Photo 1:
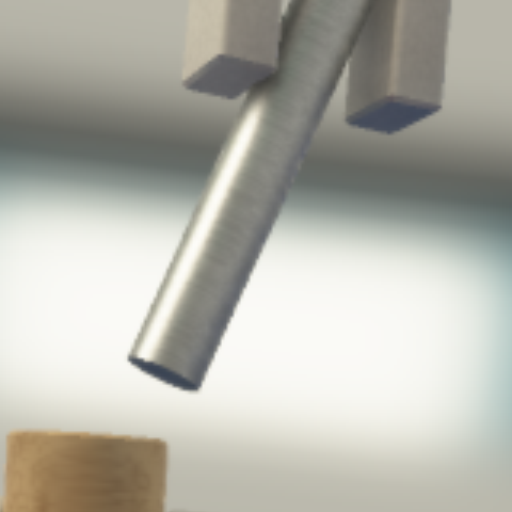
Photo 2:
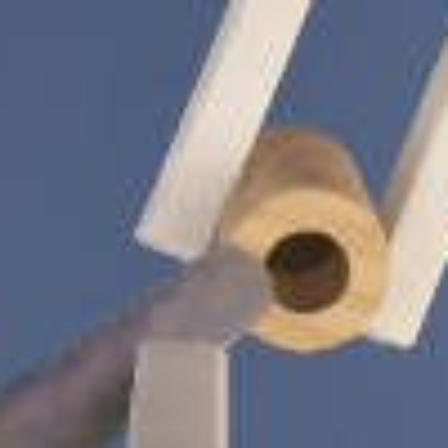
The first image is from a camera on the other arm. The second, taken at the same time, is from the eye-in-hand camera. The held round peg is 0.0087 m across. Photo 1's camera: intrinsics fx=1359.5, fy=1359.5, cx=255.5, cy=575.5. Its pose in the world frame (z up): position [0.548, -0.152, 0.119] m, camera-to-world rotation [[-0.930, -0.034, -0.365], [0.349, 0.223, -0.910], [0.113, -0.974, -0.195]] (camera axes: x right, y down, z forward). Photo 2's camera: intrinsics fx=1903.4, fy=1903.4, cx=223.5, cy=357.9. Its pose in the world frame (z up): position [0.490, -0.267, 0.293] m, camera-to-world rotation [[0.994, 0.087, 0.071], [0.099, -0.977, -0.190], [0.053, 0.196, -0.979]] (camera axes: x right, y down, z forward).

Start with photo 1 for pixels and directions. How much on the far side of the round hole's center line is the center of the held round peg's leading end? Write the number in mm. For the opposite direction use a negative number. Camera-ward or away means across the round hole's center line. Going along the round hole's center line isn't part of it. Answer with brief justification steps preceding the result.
Photo 1: tip at [163, 374], round hole at [88, 436]
Photo 2: tip at [231, 287], round hole at [306, 272]
Let g be the gap along the axis, d the offset away from photo 1's camera, and s the offset to the right in photo 1
s ≈ 7.7 mm
In photo 1 it looks 7.2 mm out along the axis: 1.0 g - 0.04 d = 7.2
In photo 2 it looks -0.4 mm out along the axis: 0.31 g + 0.76 d - 0.56 s = -0.4
Solving: g = 7.3 mm, d = 2.2 mm
So: 2.2
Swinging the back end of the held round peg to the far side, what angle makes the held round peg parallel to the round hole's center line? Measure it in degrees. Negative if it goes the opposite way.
-6
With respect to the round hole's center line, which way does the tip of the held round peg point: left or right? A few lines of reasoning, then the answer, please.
Tip at [163, 374]
30 mm back along its center line: [273, 131]
If it were straight, that would be at [178, 95]
The difference has a component of 98.6 px right
At about 9.12 px/mm, that's 98.6 / 9.12 = 10.8 mm
Its back end leans asin(10.8 / 30) = 21° that way, so its tip points left
So: left
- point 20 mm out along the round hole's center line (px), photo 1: [98, 248]
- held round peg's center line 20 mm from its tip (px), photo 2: [156, 342]
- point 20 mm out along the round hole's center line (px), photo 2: [323, 338]
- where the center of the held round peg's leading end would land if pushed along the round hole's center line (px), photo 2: [228, 265]
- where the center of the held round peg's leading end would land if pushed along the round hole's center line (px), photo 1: [159, 441]
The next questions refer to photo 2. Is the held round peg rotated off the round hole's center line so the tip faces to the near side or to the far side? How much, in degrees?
7 degrees to the far side
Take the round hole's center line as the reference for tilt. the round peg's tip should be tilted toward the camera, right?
yes
